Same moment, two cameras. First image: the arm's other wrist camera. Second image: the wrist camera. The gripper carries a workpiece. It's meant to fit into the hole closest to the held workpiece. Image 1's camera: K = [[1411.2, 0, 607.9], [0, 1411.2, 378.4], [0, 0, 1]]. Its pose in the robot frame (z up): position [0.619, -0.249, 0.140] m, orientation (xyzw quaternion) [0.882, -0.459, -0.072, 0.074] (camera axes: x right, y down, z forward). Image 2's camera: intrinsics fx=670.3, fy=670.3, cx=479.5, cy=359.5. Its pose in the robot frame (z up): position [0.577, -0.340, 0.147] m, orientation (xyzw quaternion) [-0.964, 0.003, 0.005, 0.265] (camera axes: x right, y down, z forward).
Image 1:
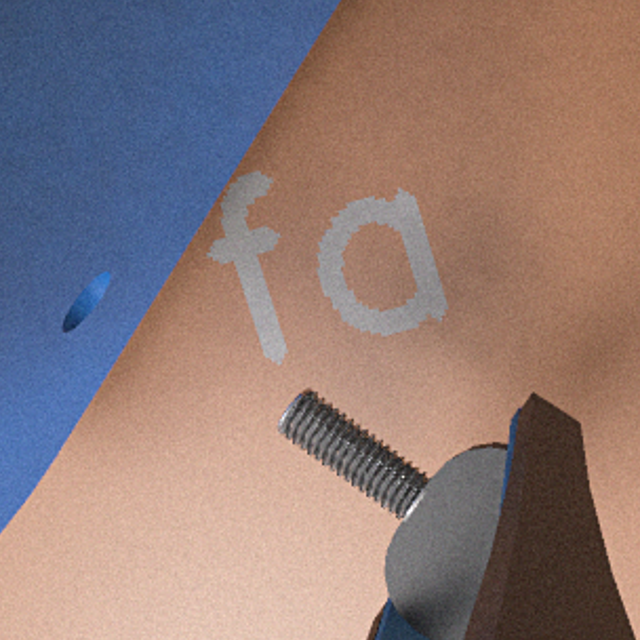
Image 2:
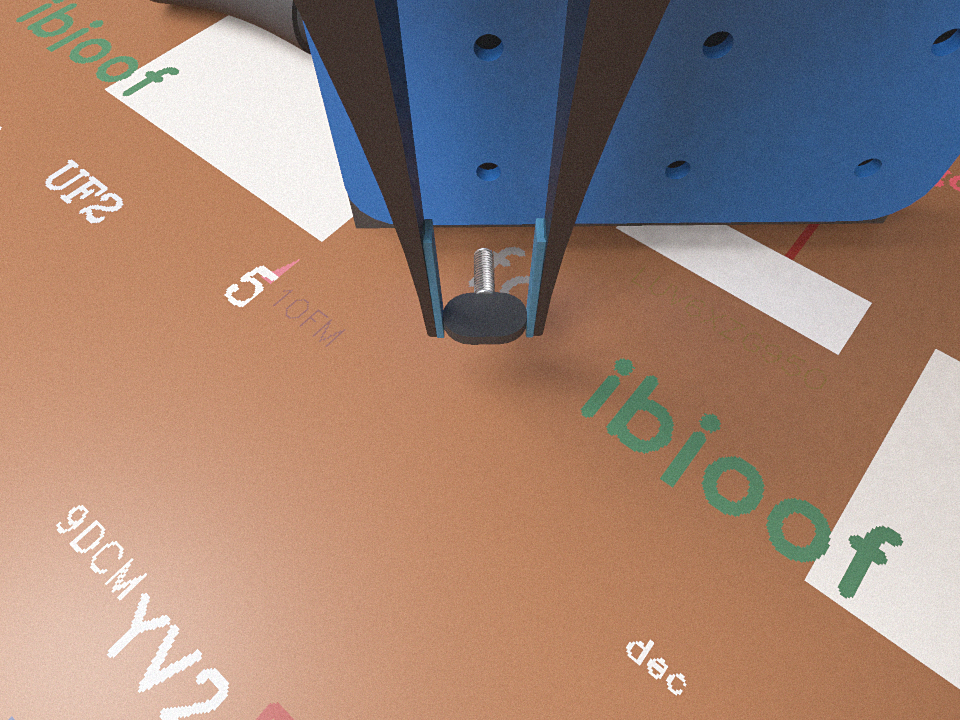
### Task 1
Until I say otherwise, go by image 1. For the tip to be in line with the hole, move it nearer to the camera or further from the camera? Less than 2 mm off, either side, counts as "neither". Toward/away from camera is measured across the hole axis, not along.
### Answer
nearer
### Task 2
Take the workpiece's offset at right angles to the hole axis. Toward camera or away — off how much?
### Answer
10.0 mm away from the camera.
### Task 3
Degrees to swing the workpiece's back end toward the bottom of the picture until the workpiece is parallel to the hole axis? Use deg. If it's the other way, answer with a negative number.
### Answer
-1.9
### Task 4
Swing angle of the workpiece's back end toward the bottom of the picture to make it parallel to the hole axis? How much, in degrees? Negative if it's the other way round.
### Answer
-1.9
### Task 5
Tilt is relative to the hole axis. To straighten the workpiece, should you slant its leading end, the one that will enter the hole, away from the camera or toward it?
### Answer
toward
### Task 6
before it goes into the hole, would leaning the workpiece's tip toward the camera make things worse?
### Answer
no
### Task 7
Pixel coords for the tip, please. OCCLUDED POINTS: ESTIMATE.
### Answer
[293, 409]
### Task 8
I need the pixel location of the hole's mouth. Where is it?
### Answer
[86, 302]
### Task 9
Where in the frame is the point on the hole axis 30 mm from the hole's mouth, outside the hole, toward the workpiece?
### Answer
[396, 511]
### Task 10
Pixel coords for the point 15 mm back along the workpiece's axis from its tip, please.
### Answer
[430, 508]
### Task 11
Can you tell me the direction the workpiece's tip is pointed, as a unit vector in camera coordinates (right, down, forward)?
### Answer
[-0.81, -0.58, 0.06]
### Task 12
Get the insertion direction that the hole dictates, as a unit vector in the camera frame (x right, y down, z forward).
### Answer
[-0.82, -0.57, -0.06]
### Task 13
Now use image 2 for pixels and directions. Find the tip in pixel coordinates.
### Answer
[483, 255]
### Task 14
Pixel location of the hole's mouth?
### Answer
[488, 171]
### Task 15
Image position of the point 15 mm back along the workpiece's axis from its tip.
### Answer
[484, 300]
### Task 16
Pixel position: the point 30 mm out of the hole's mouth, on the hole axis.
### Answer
[489, 270]
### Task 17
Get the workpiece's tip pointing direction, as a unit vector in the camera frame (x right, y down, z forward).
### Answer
[-0.01, -0.79, 0.61]
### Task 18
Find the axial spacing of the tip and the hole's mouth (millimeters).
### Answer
17.3
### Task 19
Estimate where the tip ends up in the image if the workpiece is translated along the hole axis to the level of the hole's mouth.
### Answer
[483, 202]
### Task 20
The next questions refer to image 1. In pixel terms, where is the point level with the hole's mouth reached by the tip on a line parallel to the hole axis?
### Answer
[128, 297]
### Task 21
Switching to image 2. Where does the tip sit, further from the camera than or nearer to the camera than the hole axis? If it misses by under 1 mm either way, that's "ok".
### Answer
further
